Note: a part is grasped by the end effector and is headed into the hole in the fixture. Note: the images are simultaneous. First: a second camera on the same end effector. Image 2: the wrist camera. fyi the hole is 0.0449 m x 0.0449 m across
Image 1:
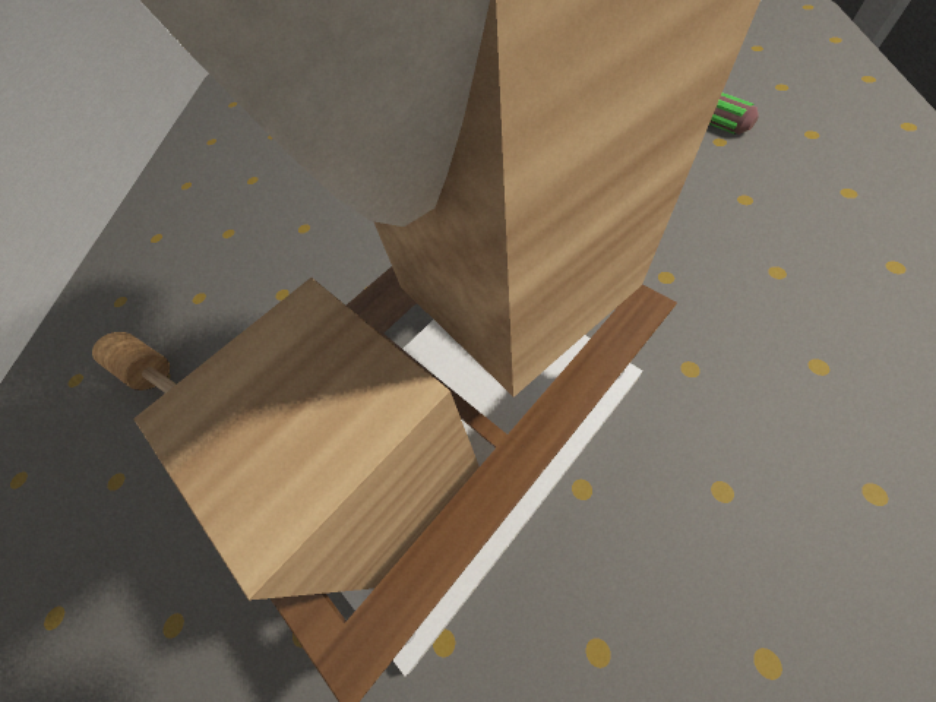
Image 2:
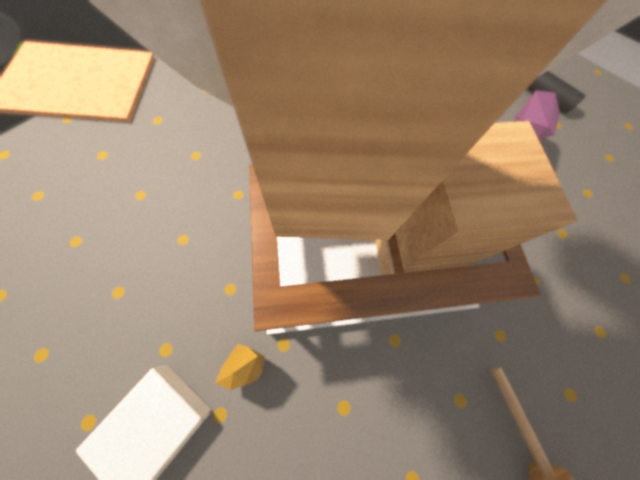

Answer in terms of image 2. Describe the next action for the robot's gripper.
Twist the part 7° counterclockwise, as seen from its tail end. Shift the part 6.1 mm closer to the camera. Then push it straight in.
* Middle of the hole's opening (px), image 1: (496, 318)
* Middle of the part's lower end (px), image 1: (516, 287)
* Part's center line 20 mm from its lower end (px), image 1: (515, 216)
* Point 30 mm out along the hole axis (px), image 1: (488, 235)
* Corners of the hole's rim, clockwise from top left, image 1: (380, 330), (488, 232), (618, 306), (507, 434)
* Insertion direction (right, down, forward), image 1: [0.12, 0.49, 0.87]
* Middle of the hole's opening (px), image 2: (331, 226)
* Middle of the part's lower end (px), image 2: (331, 189)
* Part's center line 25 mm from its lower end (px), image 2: (341, 139)
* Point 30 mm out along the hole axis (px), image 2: (340, 187)
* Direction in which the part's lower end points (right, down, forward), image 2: [-0.05, 0.34, 0.94]
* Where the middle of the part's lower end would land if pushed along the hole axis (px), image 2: (327, 211)
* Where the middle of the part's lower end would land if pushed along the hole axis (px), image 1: (517, 330)
